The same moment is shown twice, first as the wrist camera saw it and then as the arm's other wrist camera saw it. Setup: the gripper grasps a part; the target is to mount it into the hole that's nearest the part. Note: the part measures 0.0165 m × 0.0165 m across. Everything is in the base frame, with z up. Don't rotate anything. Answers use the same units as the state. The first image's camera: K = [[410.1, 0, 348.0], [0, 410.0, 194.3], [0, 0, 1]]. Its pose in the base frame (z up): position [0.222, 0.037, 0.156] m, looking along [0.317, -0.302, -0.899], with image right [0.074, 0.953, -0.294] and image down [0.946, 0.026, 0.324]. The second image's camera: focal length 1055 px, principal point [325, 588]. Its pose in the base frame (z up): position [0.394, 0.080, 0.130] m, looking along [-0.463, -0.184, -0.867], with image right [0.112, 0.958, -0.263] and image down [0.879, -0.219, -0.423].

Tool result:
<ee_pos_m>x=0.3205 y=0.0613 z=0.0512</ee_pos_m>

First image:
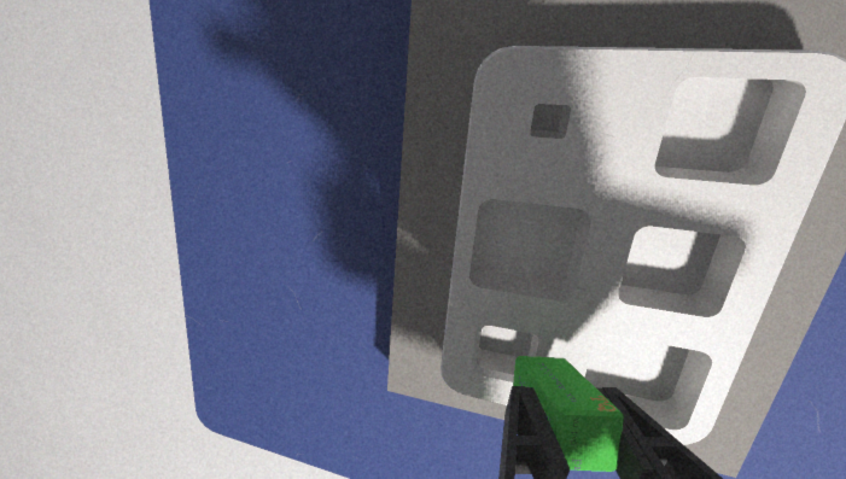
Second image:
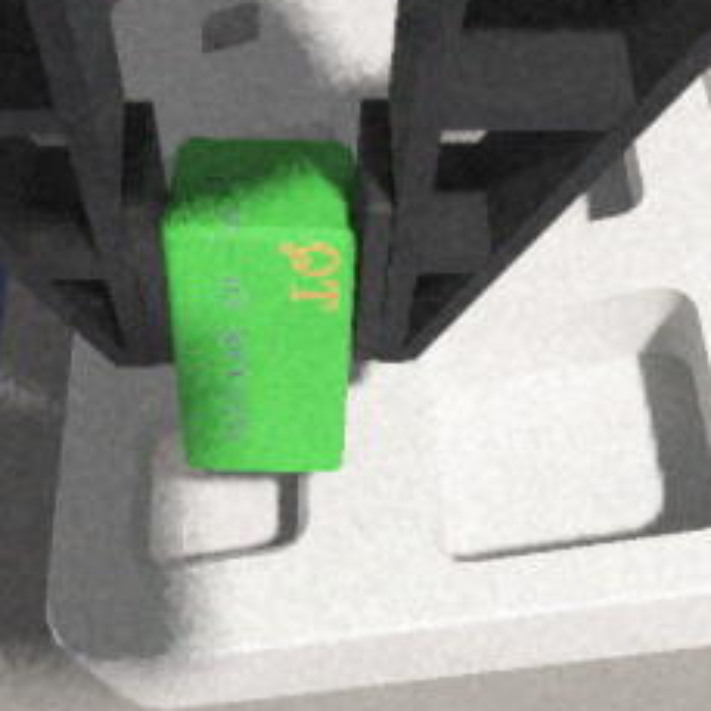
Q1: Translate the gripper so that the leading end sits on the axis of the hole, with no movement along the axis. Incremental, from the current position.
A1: x=-0.0008 y=-0.0089 z=0.0000
